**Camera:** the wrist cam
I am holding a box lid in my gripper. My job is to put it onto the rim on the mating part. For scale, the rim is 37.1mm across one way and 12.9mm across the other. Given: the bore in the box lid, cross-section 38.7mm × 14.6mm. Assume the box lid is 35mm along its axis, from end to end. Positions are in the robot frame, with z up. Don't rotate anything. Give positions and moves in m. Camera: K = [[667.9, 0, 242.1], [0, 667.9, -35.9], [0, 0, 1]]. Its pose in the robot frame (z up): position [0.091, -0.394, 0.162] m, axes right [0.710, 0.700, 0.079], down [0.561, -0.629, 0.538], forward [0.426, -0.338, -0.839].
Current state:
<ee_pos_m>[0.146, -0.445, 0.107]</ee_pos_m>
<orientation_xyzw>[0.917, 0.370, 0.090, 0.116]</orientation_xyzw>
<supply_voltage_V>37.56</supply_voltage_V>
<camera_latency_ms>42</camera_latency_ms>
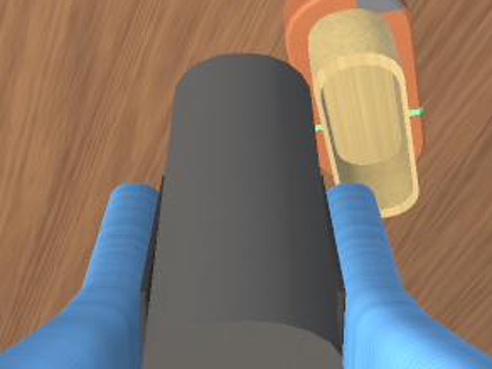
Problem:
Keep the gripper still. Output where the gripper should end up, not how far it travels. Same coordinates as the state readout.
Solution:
[0.146, -0.445, 0.107]
